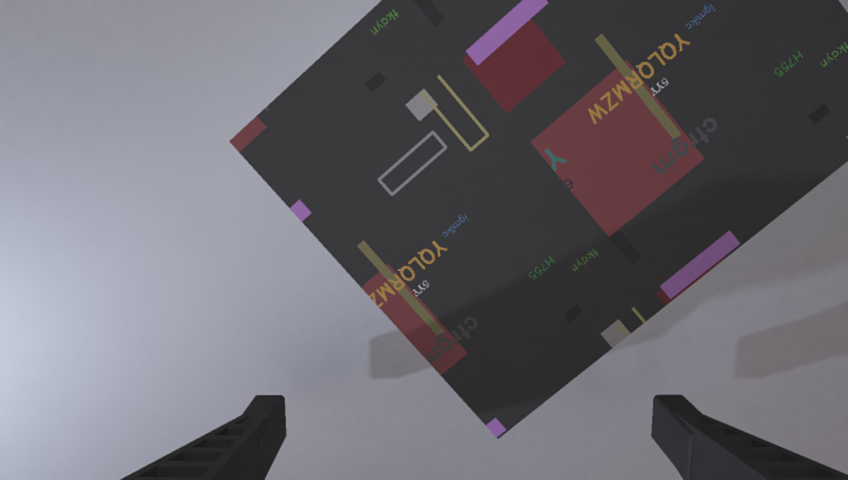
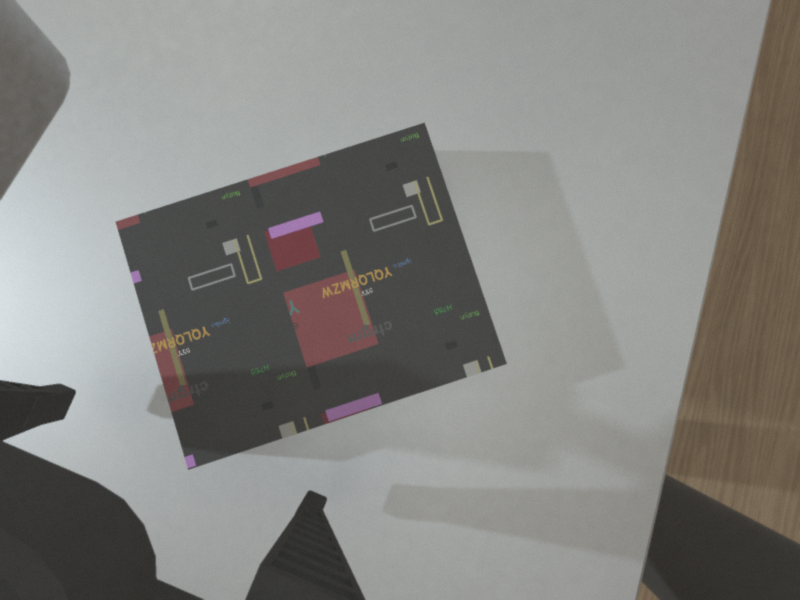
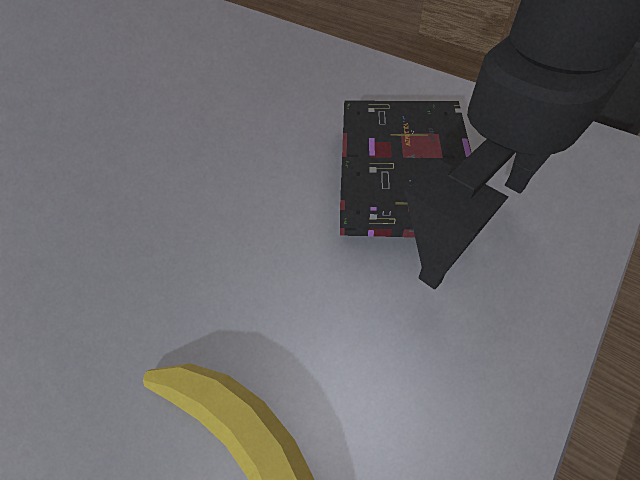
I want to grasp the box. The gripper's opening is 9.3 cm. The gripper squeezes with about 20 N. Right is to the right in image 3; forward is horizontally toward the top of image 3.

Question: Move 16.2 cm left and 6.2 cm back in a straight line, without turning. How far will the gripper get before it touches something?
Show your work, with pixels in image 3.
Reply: Path of the gripper's tip: [475, 229] to [208, 324]
Height above the table: 1.6 cm to 1.6 cm
After 2.4 cm, a finger hits the box at [478, 183].
Answer: About 2.4 cm
